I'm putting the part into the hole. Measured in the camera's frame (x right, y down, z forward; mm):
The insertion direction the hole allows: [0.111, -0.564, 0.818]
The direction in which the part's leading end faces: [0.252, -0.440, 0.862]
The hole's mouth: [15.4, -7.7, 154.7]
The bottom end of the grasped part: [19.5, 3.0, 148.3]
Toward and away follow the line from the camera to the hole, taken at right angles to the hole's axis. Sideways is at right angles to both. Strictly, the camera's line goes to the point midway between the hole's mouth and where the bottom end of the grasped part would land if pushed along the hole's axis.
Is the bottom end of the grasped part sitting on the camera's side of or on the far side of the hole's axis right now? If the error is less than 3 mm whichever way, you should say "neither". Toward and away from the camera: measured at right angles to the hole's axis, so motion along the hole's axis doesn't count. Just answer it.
Far side
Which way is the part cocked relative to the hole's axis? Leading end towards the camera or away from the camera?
Away
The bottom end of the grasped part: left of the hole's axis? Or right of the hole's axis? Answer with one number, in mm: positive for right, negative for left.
+5.1
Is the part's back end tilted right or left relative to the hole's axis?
Left
